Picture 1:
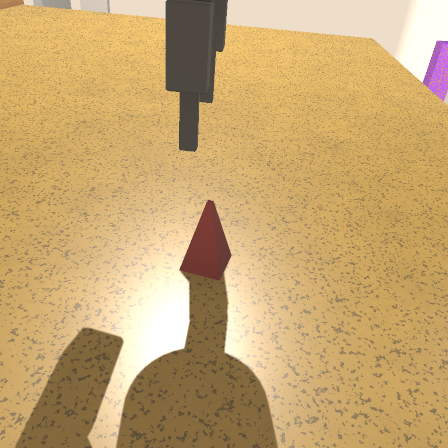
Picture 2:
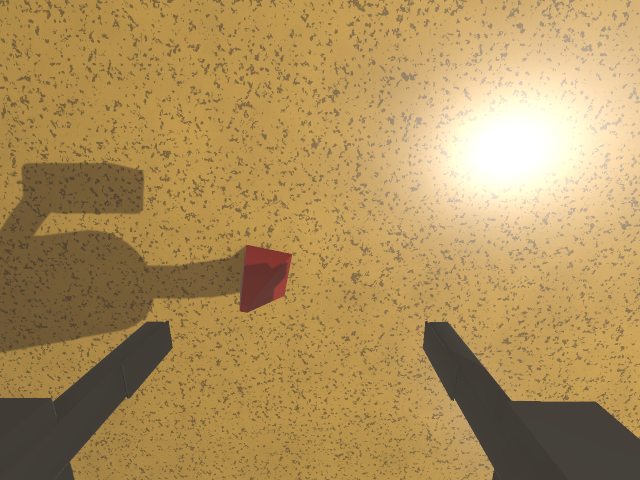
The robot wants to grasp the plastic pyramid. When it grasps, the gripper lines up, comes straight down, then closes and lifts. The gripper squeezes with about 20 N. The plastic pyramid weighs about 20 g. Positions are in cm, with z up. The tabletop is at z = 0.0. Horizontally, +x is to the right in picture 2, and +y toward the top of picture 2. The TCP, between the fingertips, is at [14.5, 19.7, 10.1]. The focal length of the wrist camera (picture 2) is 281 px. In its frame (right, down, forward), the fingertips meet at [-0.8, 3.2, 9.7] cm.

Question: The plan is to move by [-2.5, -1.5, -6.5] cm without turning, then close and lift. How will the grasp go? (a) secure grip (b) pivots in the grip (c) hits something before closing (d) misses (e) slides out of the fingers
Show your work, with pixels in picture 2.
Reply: Open fingertips: [190, 294] and [339, 294]
Their height above the table: 3.6 cm
Way in: clear.
The fingers overlap it by 1.9 cm from their tips.
Width at the pads: 1.5 cm
Once gripped, the pads press on it about 15° from head-on.
Weight: about 20 g
Center of mass: [260, 279], 0.1 cm horizontally from the middle of where it's gripped
The pads can hold that.
Answer: a

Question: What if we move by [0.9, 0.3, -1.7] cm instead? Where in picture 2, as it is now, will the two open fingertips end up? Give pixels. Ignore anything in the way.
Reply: [214, 302] and [432, 302]

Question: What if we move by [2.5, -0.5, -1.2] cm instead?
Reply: [251, 328] and [477, 328]

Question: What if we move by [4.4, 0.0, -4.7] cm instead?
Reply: [305, 282] and [479, 282]

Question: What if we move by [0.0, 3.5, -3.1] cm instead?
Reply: [199, 219] and [405, 218]

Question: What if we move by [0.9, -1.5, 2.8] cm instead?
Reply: [156, 447] and [492, 450]

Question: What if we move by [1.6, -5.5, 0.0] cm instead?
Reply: [230, 459] and [453, 462]
